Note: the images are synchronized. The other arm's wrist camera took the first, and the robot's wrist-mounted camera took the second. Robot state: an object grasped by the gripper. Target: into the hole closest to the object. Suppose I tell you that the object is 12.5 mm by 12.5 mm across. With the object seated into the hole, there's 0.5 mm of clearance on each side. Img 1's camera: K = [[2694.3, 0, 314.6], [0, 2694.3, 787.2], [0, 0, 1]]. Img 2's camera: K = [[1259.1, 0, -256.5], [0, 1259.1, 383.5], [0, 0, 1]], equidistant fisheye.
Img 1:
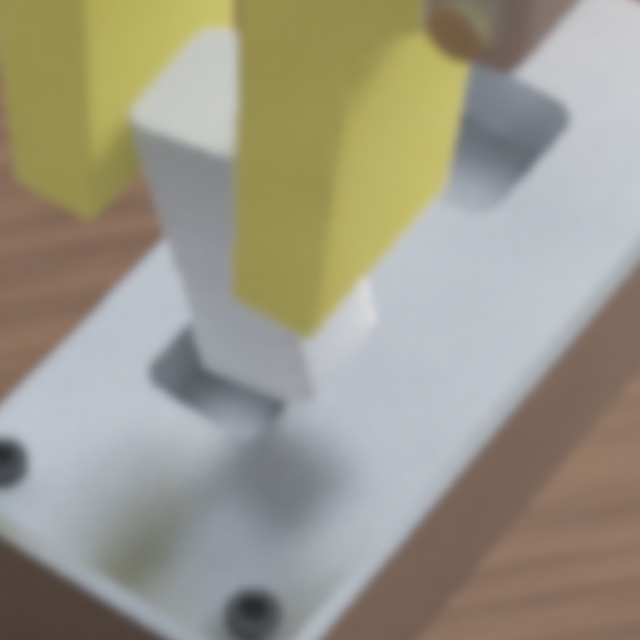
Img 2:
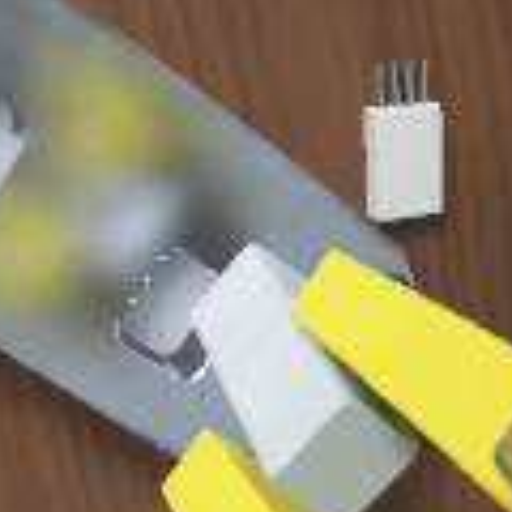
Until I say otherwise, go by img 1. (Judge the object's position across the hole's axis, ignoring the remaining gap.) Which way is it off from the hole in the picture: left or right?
Right
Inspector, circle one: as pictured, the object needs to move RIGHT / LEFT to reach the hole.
Left
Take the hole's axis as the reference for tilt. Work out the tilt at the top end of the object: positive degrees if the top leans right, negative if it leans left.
-12.1°
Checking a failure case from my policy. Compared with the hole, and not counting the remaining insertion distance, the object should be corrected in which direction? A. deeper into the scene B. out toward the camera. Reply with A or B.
A
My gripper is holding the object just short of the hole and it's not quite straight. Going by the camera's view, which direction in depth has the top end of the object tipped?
Away from the camera
